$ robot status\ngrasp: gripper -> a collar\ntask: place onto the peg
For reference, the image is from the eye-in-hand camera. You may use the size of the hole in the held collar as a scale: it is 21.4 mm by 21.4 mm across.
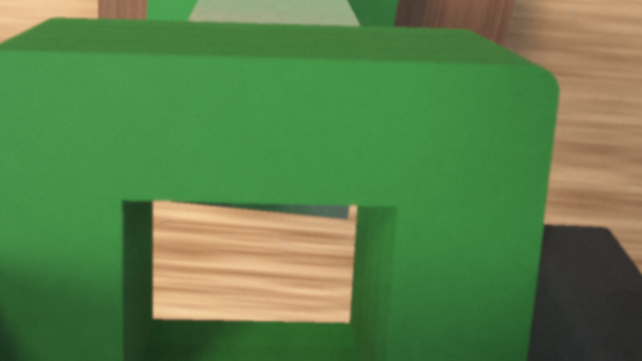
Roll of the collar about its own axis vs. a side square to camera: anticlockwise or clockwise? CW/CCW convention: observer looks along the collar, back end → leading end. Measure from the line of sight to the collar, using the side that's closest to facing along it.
Clockwise
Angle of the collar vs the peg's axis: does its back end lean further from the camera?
No
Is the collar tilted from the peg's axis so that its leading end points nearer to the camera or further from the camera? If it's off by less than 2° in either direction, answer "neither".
Further
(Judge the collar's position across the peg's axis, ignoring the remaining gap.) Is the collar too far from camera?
Yes
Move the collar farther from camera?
No
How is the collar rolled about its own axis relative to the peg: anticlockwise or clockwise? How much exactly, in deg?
4° anticlockwise
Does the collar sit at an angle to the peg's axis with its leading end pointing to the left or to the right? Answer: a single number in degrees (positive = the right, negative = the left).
-2
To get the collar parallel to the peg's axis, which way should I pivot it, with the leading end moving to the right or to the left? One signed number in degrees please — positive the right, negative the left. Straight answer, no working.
2
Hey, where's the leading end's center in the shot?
(254, 229)
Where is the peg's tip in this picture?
(268, 131)
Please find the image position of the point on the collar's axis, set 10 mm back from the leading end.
(255, 297)
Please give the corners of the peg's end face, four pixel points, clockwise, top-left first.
(180, 35), (374, 54), (347, 219), (170, 202)
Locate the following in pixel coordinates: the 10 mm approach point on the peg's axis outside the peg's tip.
(267, 187)
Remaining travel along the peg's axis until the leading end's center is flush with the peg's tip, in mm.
4.6 mm
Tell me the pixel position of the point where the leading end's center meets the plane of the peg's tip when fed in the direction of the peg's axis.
(255, 201)
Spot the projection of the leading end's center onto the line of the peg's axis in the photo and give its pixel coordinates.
(267, 155)
